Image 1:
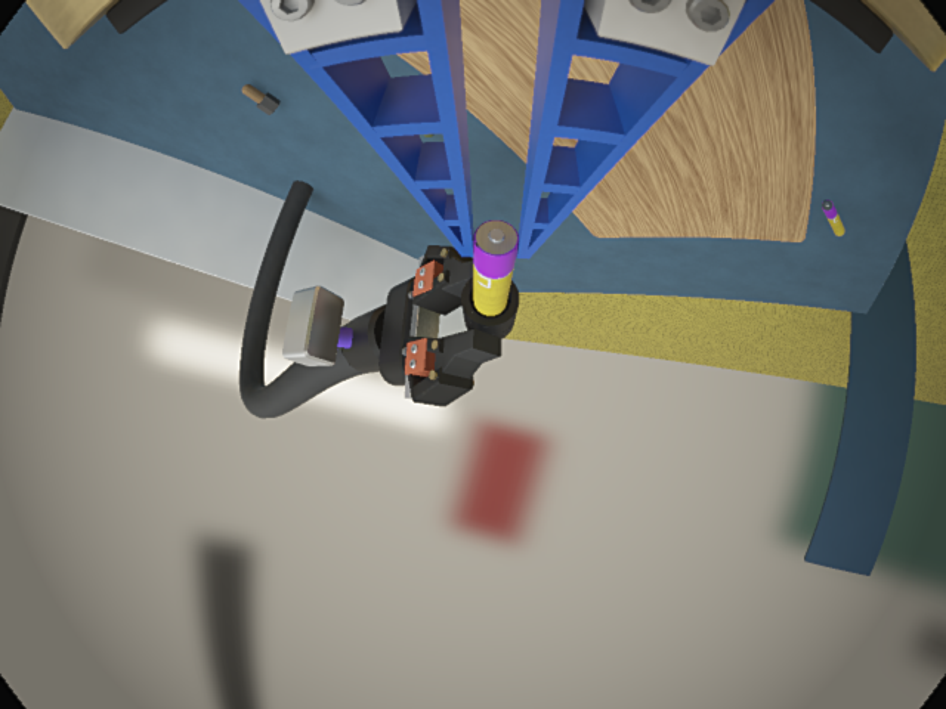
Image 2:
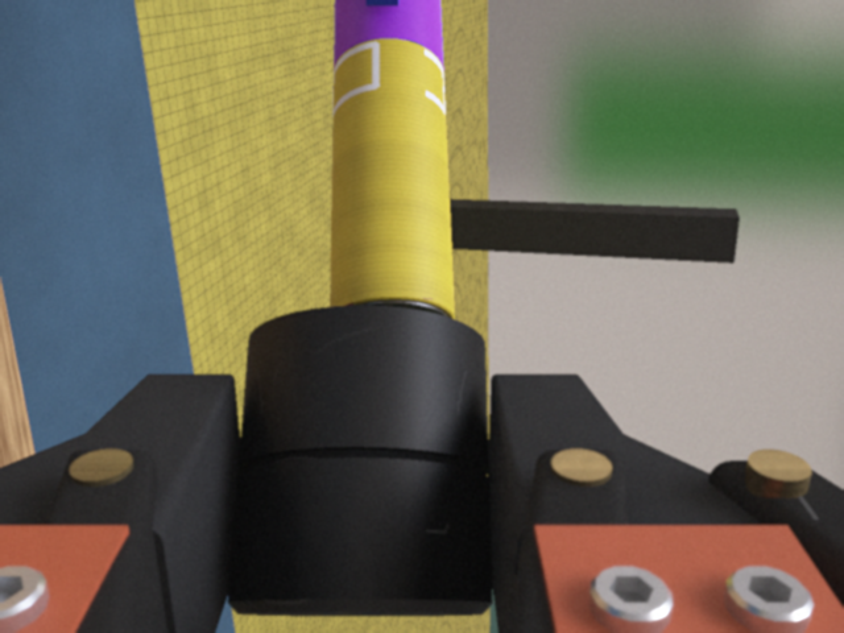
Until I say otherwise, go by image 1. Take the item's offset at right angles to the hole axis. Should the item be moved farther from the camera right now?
Yes
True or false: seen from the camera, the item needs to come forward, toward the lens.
False
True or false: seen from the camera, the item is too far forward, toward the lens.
True
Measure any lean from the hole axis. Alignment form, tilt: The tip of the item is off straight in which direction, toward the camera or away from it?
The tip is off straight by 2° toward the camera.
